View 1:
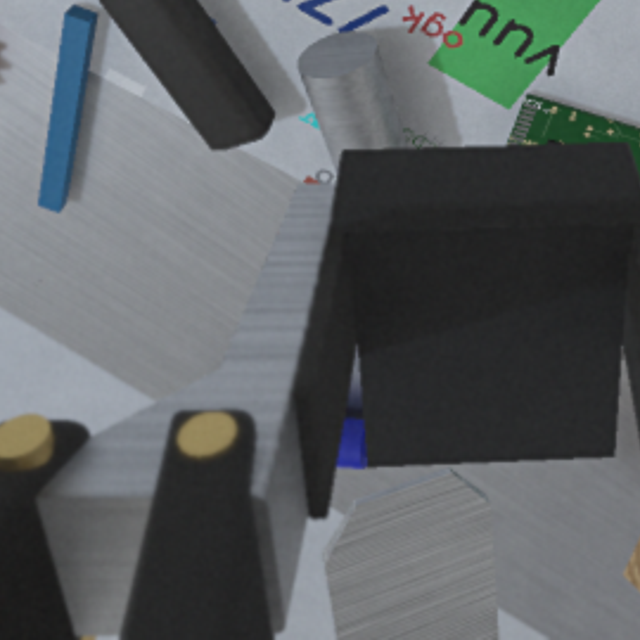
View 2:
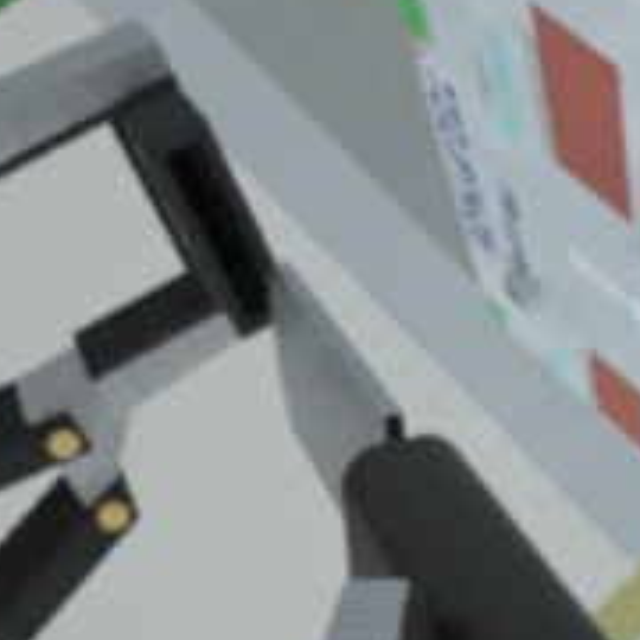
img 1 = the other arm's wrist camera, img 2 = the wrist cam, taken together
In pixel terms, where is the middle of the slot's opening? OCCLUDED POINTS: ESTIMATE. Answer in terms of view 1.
x=490, y=433
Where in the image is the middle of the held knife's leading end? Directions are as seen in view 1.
x=403, y=486
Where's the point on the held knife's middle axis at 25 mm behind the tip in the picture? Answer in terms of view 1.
x=417, y=611
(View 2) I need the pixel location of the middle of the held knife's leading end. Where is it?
x=277, y=326
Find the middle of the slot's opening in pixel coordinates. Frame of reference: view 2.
x=224, y=234
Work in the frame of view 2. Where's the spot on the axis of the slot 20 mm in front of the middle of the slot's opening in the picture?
x=259, y=282
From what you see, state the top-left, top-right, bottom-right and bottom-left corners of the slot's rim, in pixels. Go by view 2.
x=162, y=156, x=199, y=137, x=282, y=306, x=248, y=323
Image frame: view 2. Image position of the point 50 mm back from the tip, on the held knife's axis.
x=376, y=480
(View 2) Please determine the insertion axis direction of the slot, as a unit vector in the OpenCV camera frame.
[-0.39, -0.42, 0.82]
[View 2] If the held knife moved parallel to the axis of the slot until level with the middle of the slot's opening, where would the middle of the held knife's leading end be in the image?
x=261, y=303
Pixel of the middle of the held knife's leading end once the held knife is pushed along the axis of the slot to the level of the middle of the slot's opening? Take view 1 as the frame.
x=400, y=435
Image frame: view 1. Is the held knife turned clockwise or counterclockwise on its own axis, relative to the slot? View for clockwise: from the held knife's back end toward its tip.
clockwise
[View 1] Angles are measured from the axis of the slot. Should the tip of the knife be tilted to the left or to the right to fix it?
The tip should be tilted to the right.
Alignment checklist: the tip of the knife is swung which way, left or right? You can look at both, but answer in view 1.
left
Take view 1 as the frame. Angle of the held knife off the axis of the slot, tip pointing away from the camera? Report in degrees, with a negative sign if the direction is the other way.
1
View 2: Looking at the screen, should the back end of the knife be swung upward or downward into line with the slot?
downward
